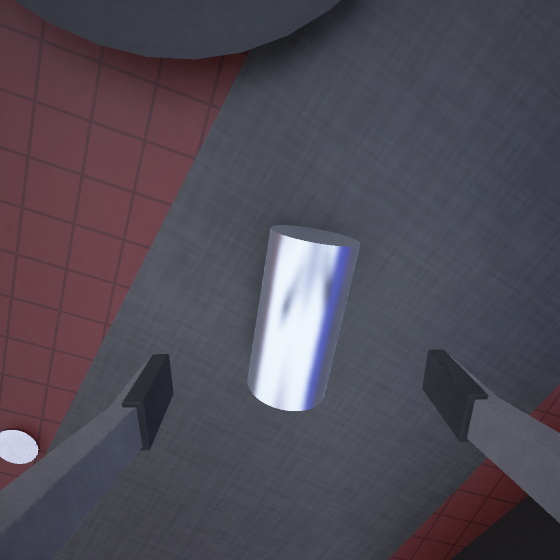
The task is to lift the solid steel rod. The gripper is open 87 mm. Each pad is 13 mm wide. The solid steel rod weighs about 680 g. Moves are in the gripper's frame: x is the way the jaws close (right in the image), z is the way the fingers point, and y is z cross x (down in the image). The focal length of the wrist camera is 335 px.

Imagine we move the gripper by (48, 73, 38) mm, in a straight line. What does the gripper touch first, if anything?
Nothing

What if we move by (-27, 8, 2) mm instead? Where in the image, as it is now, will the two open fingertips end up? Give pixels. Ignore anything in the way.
(97, 393) and (343, 387)

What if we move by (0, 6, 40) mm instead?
(196, 336) and (384, 333)
